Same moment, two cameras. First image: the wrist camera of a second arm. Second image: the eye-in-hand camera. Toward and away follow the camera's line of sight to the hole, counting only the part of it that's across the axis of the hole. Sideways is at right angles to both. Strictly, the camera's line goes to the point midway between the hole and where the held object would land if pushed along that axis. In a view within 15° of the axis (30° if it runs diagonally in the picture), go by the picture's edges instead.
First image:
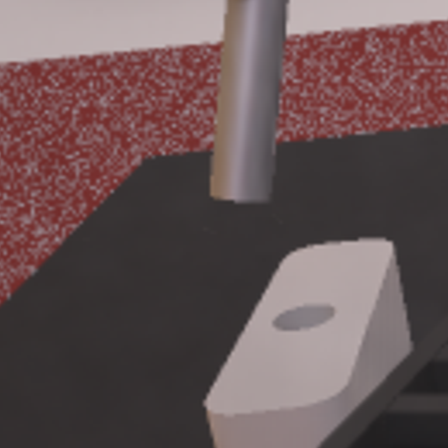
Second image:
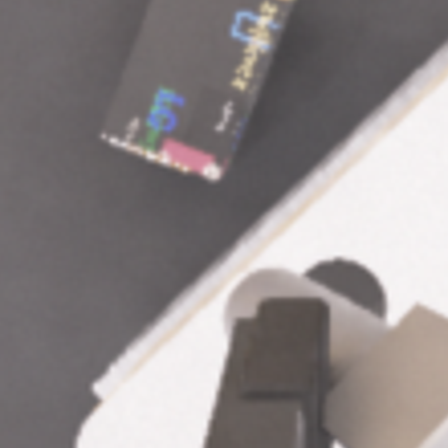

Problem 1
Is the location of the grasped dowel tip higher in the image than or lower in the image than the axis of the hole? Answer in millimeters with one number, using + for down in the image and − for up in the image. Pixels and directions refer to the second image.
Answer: -4
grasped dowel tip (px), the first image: [240, 197]
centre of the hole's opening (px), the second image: [338, 306]
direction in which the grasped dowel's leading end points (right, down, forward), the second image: [-0.32, -0.08, 0.94]
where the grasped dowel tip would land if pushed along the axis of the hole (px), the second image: [289, 281]
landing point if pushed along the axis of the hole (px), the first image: [269, 325]
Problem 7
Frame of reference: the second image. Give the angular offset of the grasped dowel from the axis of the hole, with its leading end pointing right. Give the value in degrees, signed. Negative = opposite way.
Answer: -18.7
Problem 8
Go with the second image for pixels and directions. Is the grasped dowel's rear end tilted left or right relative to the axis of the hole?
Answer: right
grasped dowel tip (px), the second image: [271, 316]
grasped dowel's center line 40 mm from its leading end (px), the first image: [256, 10]
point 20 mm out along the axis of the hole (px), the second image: [331, 330]
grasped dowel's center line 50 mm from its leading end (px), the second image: [394, 397]
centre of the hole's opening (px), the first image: [304, 317]
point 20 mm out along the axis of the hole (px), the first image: [286, 235]
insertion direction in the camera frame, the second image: [0.00, -0.07, 1.00]
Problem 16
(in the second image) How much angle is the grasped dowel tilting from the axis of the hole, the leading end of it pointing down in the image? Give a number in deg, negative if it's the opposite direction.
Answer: -0.8
